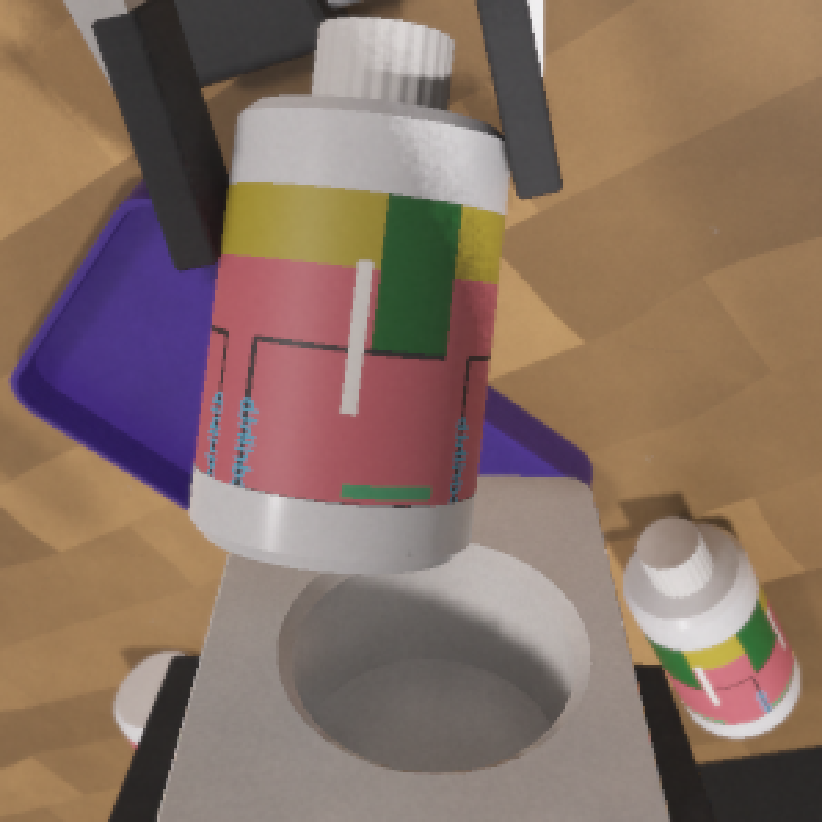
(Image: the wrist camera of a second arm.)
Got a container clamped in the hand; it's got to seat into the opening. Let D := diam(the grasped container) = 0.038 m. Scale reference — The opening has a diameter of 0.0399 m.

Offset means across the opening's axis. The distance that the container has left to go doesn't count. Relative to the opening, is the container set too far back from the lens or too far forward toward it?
Too far back from the lens, 1.2 mm.
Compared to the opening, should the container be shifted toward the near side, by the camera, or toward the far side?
Toward the near side, 1.2 mm.
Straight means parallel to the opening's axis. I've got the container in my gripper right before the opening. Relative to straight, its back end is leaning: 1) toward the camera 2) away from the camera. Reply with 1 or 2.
2
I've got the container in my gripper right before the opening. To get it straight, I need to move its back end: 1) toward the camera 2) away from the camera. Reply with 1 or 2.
1
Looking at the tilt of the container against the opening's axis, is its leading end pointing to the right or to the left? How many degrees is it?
6° left
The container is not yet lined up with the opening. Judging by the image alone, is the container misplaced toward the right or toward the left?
Toward the left
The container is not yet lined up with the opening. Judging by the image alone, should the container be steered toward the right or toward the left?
Toward the right
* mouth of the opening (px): [433, 640]
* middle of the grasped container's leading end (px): [329, 537]
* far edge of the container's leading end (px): [329, 510]
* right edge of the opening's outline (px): [574, 639]
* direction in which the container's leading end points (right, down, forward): [-0.11, 0.99, -0.06]
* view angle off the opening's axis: 46°
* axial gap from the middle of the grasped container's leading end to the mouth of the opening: 17.1 mm
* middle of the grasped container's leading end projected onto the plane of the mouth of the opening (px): [331, 636]
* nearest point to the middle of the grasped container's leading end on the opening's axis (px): [436, 542]
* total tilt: 26°
